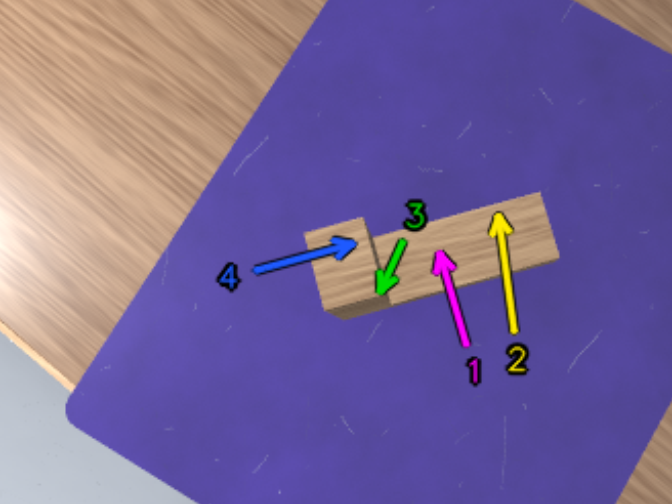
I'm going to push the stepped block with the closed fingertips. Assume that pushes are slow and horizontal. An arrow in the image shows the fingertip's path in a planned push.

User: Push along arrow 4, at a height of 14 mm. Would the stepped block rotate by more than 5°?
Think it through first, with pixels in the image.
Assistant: The push goes from (256, 270) to (351, 244).
In the image, it goes mostly right.
The center of mass is at (404, 262).
The push's line passes above the center of mass.
Pushing right, above the center of mass, turns it clockwise.
Answer: Yes.
